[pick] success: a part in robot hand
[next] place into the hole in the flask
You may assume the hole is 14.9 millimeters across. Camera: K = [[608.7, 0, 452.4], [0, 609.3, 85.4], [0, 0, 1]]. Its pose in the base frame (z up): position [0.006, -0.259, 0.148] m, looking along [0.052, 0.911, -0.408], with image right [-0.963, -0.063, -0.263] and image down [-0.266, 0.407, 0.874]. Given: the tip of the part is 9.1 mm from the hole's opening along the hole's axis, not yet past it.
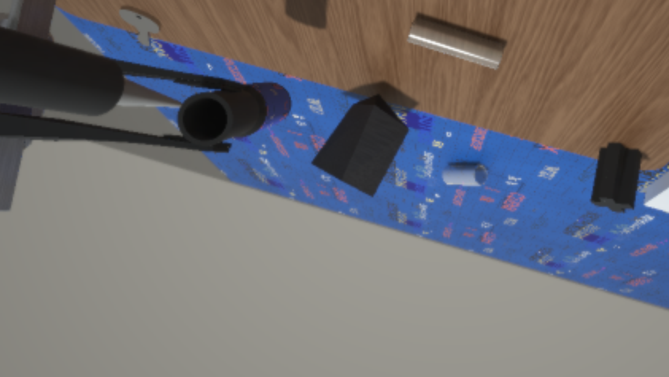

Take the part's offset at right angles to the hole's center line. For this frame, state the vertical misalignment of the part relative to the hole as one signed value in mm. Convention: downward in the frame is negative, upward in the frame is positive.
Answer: +6.5 mm
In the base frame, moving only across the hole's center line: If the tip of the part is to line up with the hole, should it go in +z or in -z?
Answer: +z
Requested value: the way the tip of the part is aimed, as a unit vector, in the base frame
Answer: [-0.10, 0.95, -0.30]
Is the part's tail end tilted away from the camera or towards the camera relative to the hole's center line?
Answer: away
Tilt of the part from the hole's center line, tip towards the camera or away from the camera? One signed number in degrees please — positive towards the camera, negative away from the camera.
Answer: 10
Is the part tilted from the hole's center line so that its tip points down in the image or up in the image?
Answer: down
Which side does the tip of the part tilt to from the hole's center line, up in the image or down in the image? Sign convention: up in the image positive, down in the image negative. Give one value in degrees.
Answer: -12
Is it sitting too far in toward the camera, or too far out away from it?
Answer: Too far out away from it
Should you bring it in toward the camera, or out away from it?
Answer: In toward the camera
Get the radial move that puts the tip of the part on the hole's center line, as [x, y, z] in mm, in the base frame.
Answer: [-6.5, 2.5, 3.2]
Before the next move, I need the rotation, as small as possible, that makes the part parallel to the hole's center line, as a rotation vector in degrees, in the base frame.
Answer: [-7, -5, -13]
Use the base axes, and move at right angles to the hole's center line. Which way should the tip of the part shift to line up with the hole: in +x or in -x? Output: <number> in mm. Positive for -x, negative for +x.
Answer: 6.5
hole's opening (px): x=205, y=119
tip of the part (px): x=179, y=104
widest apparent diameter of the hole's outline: 45 px
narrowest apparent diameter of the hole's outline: 43 px
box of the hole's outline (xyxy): [182, 97, 227, 140]
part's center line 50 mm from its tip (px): x=65, y=79
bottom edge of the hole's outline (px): x=209, y=140
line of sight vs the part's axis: 32°
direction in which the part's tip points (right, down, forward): [0.12, 0.15, 0.98]
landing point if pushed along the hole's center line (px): x=188, y=102
